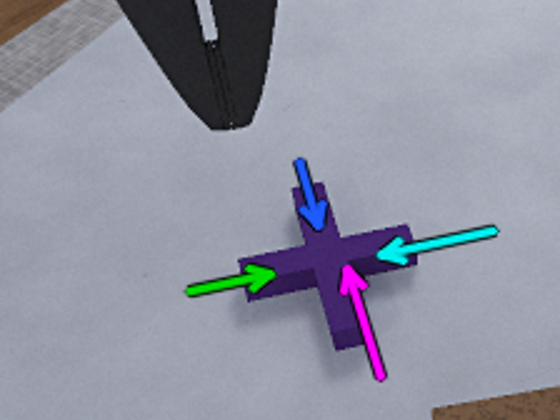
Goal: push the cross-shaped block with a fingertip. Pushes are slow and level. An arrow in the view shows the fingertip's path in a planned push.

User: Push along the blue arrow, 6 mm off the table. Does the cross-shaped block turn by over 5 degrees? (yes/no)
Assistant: no
